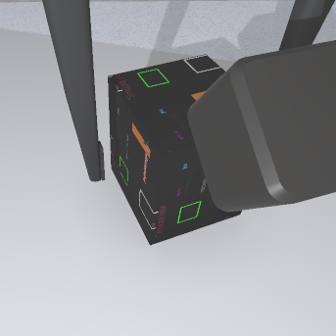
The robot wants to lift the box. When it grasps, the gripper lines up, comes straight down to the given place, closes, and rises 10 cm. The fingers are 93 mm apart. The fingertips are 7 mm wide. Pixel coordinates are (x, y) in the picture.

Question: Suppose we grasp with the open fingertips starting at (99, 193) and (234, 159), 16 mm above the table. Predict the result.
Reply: It's held firmly, and lifts cleanly.
